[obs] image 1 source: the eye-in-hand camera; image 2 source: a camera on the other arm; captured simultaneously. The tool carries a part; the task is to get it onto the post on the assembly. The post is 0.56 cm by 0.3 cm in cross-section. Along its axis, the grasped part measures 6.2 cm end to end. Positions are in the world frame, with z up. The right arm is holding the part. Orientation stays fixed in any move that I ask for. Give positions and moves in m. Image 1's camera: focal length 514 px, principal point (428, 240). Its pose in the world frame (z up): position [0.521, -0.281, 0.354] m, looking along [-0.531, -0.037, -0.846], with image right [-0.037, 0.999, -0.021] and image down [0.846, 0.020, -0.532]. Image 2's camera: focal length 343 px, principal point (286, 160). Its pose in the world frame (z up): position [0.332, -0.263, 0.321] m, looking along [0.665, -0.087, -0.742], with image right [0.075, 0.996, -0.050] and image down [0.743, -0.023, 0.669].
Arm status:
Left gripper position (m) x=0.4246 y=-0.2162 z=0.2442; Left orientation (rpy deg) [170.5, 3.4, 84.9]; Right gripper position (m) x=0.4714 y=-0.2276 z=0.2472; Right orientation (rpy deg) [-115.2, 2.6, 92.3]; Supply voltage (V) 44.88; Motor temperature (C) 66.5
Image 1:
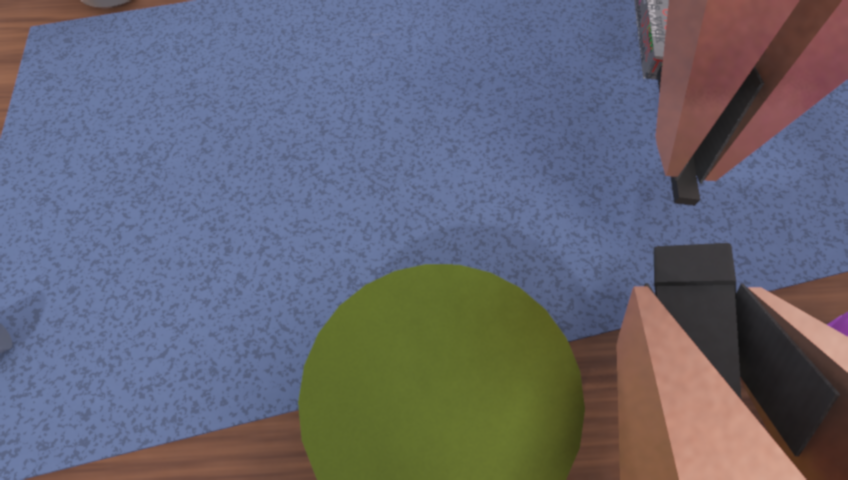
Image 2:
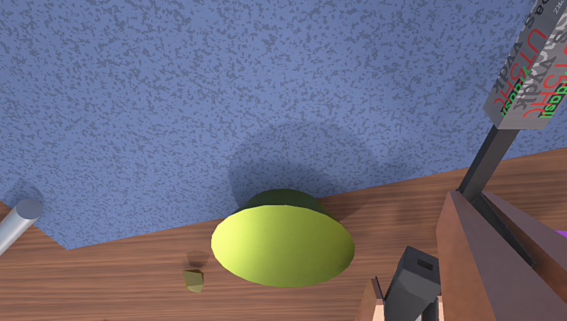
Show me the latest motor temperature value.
66.5 C
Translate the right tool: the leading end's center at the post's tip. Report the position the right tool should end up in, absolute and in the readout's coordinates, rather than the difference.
x=0.4518 y=-0.2236 z=0.2452
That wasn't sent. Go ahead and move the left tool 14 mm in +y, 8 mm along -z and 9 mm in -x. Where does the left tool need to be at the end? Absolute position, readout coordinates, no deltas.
x=0.4156 y=-0.2022 z=0.2362
